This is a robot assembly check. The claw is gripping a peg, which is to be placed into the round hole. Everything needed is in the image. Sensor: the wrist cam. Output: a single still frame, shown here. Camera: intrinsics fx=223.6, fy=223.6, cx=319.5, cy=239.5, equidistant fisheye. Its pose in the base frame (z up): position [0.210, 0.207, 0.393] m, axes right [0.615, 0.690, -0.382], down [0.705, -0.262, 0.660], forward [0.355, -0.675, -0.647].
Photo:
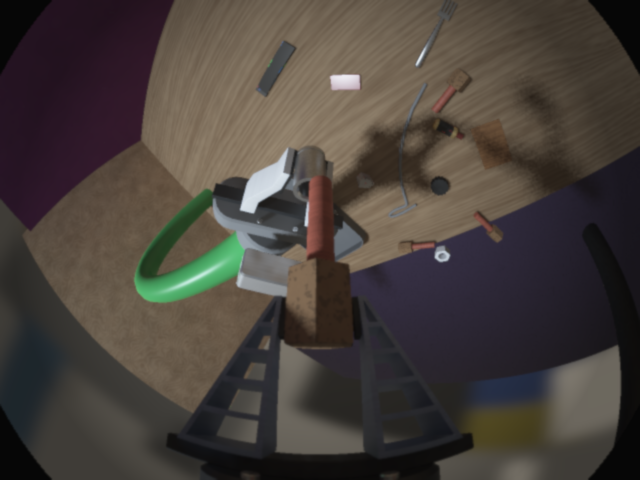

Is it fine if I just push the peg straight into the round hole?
No. Shift the peg 6.1 mm left and 10.7 mm away from the camera. Then guide it straight in.

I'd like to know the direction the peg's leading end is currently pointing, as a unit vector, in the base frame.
[-0.40, -0.14, -0.90]

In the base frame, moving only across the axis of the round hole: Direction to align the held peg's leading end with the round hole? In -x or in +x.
+x

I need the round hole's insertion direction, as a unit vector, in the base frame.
[-0.42, -0.15, -0.89]

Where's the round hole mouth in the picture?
[310, 190]

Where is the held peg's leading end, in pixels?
[320, 183]

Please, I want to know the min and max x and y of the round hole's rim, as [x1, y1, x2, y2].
[298, 182, 321, 198]

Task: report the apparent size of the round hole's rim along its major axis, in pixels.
23 px

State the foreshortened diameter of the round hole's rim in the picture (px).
16 px

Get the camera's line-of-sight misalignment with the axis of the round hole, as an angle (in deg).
45.2°

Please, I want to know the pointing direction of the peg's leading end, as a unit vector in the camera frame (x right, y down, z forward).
[0.00, -0.85, 0.53]

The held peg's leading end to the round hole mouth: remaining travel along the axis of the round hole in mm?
5.3 mm

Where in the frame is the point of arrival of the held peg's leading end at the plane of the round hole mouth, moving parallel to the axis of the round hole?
[320, 177]
